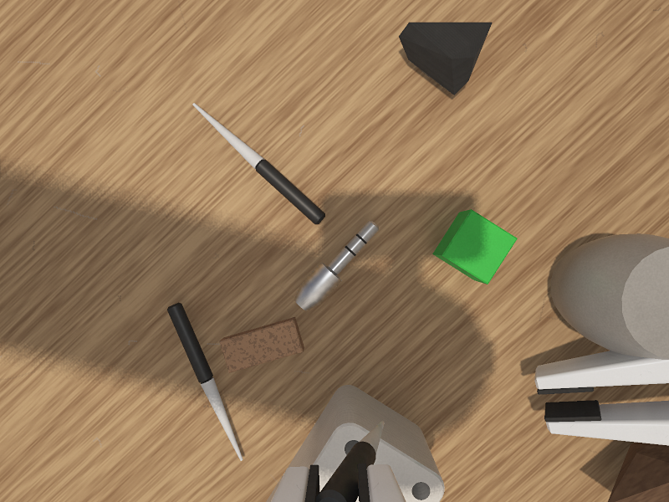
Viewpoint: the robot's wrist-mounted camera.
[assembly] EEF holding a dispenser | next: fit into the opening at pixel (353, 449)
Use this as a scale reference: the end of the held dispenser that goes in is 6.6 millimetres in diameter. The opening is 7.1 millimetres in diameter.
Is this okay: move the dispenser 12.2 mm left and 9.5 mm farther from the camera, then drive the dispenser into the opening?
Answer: Not yet. Swing the dispenser's rear end 11° right and 13° farther from the camera, pivoting on its leading end. Then make that move, and push it straight in.
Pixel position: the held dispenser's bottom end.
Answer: [382, 422]
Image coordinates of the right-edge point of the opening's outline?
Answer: [362, 447]
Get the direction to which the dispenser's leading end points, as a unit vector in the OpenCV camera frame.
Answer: [0.23, 0.18, 0.96]
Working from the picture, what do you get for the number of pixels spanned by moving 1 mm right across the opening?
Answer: 2.6
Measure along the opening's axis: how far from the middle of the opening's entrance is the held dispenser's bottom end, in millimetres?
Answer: 2.0 mm
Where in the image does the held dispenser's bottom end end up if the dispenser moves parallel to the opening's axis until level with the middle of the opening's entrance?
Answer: [381, 420]
